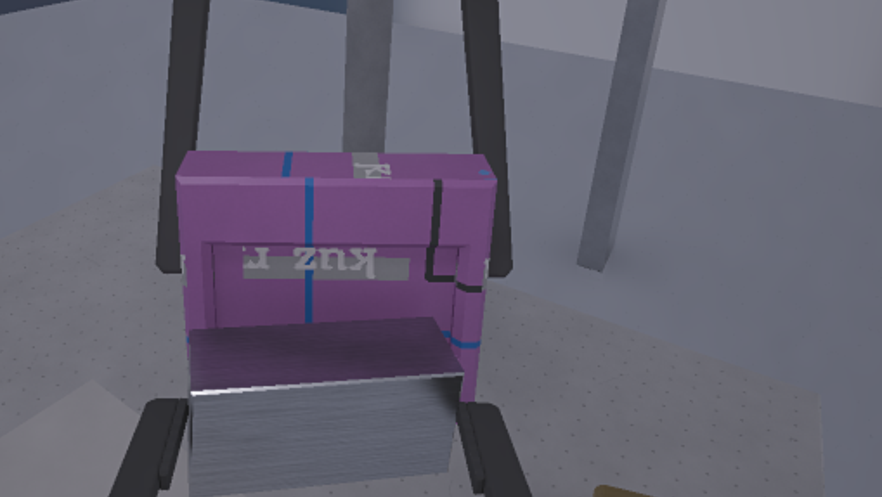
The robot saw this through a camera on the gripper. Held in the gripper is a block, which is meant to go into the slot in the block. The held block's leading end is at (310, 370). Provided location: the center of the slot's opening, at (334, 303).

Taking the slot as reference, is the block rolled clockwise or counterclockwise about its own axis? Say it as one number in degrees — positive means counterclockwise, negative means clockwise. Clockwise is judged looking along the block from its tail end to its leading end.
-4

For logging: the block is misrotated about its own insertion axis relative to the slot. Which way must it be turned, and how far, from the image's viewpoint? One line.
counterclockwise 4 degrees

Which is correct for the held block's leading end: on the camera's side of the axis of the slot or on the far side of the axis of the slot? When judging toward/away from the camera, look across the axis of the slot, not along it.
far side

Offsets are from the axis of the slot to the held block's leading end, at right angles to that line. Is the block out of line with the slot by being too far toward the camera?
No

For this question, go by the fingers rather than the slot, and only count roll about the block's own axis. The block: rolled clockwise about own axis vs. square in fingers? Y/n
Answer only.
yes

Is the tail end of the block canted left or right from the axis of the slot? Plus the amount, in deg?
right, 12°

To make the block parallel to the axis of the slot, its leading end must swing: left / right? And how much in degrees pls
right, 12°
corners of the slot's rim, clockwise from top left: (210, 249), (461, 252), (452, 354), (215, 351)
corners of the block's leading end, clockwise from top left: (191, 330), (430, 317), (417, 406), (189, 424)
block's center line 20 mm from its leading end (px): (328, 436)
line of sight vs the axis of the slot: 34°
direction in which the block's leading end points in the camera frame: [-0.19, -0.33, 0.92]
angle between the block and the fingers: 12°
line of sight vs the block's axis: 40°
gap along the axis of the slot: 6.6 mm
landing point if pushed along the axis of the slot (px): (311, 351)
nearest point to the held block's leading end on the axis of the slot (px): (334, 320)
